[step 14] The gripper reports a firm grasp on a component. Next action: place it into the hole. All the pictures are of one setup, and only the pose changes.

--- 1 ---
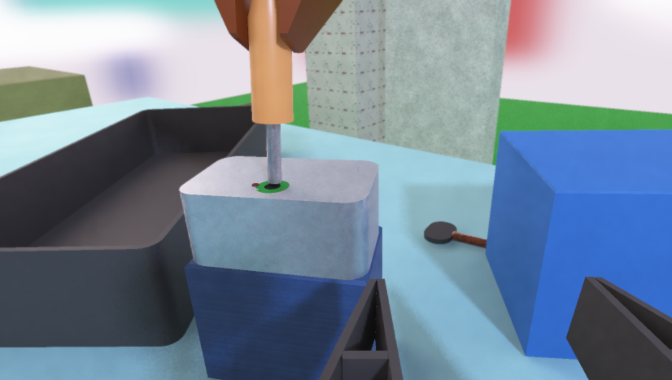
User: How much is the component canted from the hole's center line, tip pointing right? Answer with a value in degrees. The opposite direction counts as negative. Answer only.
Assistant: -4
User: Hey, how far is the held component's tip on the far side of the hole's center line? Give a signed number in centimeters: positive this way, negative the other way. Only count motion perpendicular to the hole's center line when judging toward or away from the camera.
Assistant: 0.1
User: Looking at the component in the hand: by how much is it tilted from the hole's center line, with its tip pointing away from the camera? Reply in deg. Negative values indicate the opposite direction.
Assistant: -3
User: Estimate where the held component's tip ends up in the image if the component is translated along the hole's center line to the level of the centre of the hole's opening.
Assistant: [275, 184]
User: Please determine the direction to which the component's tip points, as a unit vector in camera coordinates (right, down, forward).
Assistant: [-0.02, 0.94, 0.33]

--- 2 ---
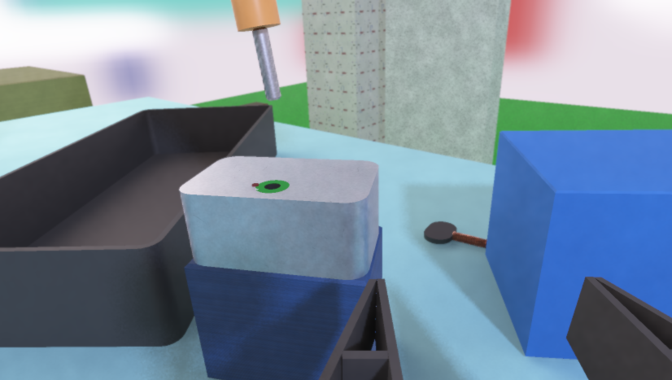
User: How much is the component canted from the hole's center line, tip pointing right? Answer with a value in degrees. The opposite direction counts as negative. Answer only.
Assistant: 6
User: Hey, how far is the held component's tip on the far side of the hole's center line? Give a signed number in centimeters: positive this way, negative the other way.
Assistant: 0.2
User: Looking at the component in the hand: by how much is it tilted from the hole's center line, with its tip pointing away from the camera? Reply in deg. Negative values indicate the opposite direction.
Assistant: -6
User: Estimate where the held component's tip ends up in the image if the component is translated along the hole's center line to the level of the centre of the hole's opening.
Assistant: [282, 182]
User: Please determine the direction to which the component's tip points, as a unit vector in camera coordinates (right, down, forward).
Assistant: [0.17, 0.94, 0.31]

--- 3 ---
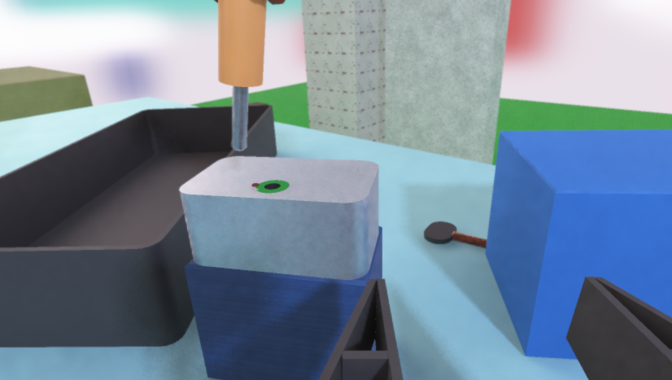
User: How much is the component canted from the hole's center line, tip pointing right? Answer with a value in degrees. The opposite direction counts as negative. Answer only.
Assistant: -9
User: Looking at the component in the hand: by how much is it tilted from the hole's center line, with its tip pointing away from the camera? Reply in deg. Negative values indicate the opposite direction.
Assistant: 5
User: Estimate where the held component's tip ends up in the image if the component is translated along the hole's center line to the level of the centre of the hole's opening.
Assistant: [244, 188]
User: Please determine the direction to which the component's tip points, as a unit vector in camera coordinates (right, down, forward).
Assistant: [-0.12, 0.89, 0.44]

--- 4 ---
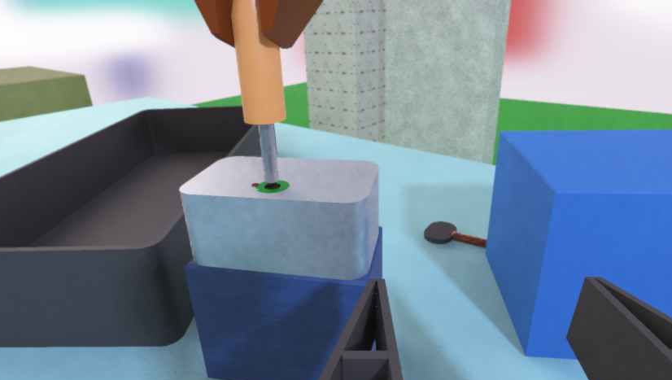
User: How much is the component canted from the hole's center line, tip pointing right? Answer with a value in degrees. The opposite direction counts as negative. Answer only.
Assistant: 0
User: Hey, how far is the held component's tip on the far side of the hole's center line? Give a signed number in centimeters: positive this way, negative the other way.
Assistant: 0.0
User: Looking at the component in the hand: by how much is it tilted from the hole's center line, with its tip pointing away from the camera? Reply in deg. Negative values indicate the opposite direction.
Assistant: 0
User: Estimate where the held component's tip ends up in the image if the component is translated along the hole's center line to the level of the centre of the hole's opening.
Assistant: [272, 186]
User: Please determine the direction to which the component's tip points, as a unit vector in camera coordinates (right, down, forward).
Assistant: [0.04, 0.92, 0.39]

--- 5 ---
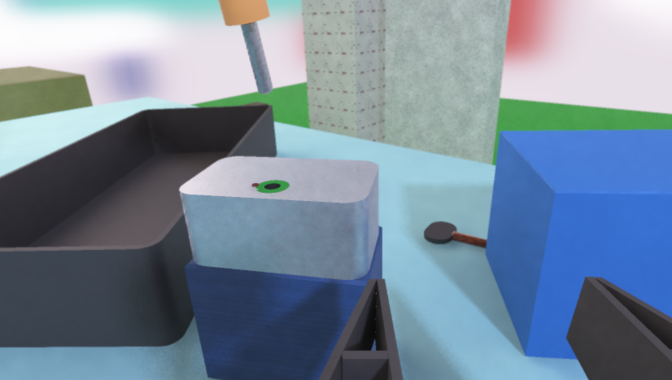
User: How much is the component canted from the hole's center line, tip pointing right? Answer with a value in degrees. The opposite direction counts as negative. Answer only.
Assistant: 8
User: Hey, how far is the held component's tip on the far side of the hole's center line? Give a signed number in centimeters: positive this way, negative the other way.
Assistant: 0.2
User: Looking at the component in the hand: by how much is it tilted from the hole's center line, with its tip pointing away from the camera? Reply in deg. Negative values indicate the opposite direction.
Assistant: 7
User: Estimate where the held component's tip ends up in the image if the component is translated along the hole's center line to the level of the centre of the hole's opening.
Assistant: [275, 183]
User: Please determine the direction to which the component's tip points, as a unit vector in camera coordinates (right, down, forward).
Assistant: [0.17, 0.84, 0.52]

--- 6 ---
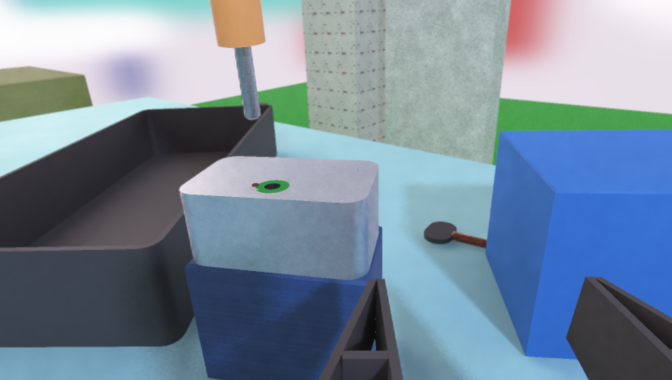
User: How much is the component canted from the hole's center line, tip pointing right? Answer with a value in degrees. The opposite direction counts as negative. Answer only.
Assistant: 2
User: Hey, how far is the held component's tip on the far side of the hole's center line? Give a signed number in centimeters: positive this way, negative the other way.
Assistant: -0.5
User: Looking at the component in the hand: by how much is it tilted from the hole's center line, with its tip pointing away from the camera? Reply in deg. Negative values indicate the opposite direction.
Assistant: 6
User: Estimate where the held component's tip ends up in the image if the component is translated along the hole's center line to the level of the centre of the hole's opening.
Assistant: [262, 194]
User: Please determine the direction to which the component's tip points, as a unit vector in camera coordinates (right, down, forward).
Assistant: [0.05, 0.87, 0.50]
